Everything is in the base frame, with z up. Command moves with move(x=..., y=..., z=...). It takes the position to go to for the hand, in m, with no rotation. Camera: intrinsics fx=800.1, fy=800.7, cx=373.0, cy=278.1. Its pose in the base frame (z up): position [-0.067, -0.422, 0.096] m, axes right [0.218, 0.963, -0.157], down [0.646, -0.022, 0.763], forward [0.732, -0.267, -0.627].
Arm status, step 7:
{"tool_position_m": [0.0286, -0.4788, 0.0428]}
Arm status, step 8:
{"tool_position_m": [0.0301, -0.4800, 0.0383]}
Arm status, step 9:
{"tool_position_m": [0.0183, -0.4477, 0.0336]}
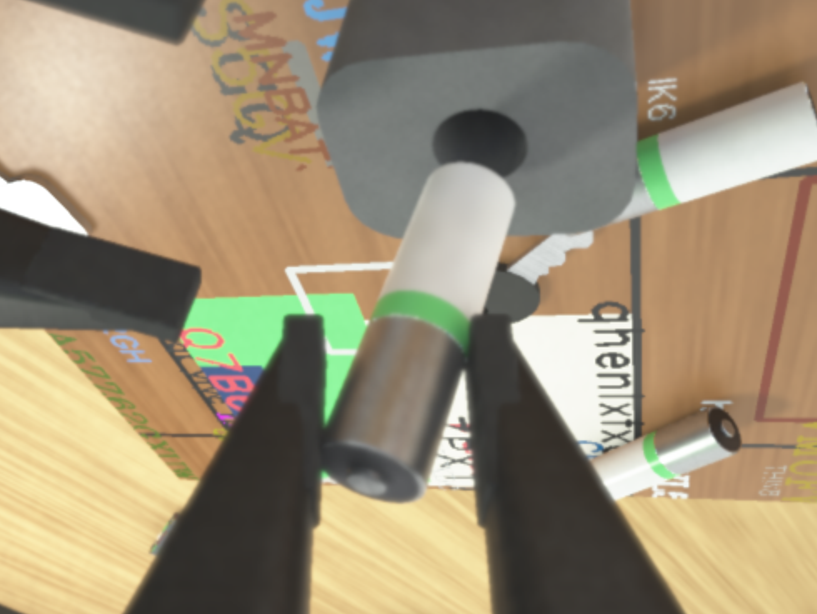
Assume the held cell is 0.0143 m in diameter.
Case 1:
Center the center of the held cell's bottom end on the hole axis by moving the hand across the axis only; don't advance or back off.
move(x=0.0146, y=-0.4463, z=0.0336)

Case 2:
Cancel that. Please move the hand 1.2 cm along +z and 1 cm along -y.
move(x=0.0183, y=-0.4577, z=0.0456)
